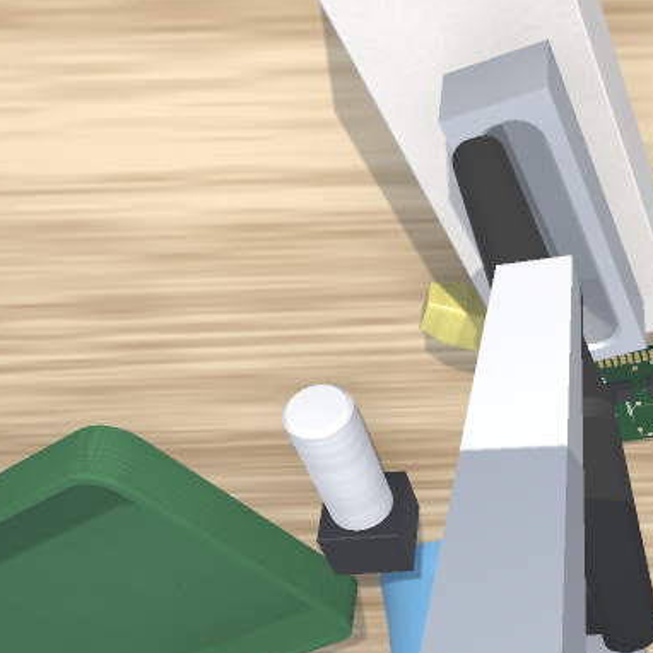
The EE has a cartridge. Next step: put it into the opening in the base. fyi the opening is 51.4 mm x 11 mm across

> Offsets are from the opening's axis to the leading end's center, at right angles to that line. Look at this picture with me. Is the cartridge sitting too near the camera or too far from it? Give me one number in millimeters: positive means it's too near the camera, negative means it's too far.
+5 mm

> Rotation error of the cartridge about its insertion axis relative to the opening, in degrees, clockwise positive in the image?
+9

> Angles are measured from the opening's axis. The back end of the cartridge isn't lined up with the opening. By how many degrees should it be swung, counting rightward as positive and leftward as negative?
-12°

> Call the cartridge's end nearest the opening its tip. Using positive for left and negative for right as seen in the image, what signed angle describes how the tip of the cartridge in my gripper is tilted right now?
12°

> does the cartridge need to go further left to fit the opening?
no

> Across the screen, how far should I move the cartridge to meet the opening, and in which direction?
8 mm to the right

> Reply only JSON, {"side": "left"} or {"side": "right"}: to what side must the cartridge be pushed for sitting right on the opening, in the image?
{"side": "right"}

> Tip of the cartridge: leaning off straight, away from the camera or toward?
Away
